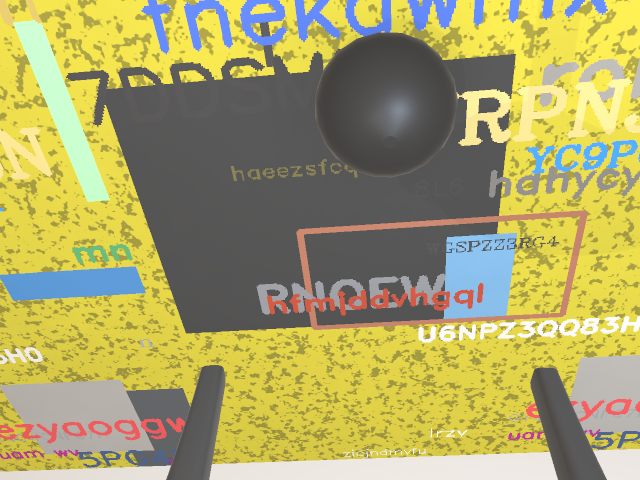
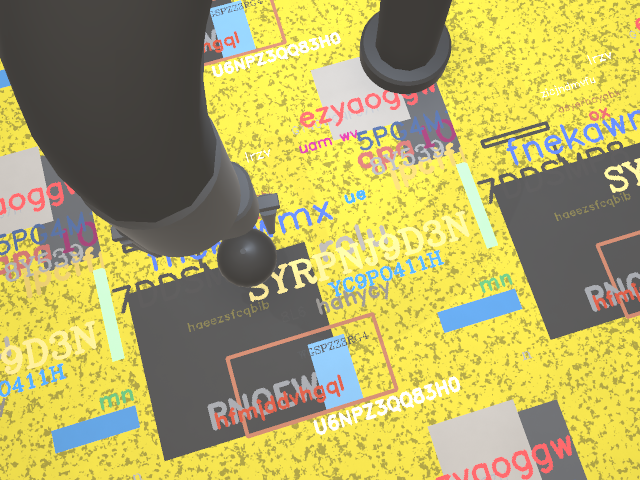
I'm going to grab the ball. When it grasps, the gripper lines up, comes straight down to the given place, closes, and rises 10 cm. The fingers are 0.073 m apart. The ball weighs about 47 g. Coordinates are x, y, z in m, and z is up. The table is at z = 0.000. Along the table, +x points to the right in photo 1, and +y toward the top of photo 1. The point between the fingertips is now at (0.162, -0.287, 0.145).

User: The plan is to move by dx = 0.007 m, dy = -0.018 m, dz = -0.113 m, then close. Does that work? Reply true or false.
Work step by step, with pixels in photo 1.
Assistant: Open fingertips: (285, 175) and (469, 175)
Their height above the table: 0.032 m
Way in: clear.
The fingers overlap it by 0.007 m from their tips.
They only catch its edge, so the first finger pushes it aside.
Answer: false

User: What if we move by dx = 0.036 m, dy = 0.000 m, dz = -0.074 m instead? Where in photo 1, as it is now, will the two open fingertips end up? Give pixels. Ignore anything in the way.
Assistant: (363, 197) and (585, 197)

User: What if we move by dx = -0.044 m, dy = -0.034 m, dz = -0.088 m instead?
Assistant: (151, 246) and (340, 247)
